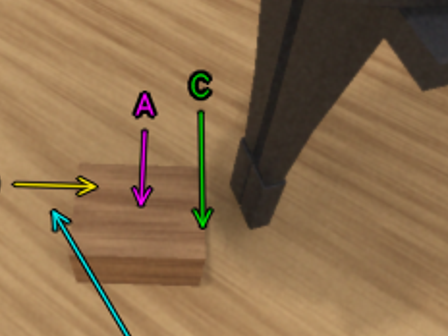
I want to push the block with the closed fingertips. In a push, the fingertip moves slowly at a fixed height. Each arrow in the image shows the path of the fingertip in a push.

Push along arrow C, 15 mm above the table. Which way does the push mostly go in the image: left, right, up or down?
down

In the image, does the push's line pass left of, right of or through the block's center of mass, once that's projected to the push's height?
Right of it

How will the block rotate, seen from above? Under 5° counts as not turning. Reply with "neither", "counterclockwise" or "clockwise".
clockwise
